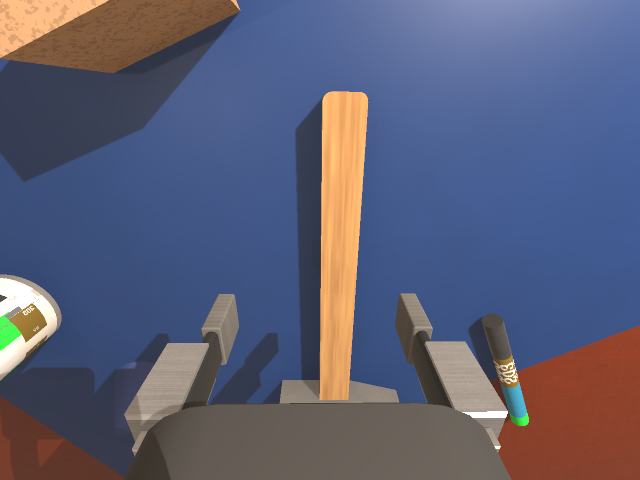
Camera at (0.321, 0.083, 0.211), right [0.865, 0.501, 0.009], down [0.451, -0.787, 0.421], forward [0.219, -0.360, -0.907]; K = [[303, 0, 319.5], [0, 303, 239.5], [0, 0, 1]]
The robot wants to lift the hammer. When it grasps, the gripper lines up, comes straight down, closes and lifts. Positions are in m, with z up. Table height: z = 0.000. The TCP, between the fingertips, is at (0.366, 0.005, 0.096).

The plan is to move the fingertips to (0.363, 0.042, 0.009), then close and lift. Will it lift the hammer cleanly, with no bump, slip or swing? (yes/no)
no

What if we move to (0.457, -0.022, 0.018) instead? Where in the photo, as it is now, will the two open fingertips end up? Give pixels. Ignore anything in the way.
(351, 318) and (444, 317)

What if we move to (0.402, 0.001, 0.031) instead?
(304, 276) and (411, 276)

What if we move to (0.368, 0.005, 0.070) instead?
(252, 282) and (388, 282)

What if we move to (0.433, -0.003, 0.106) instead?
(351, 387) and (501, 386)

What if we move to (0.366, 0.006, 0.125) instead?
(220, 356) and (417, 355)

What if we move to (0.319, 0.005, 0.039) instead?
(187, 220) and (311, 219)

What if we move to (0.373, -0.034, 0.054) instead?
(237, 316) and (353, 316)

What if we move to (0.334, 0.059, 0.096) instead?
(217, 177) and (412, 177)
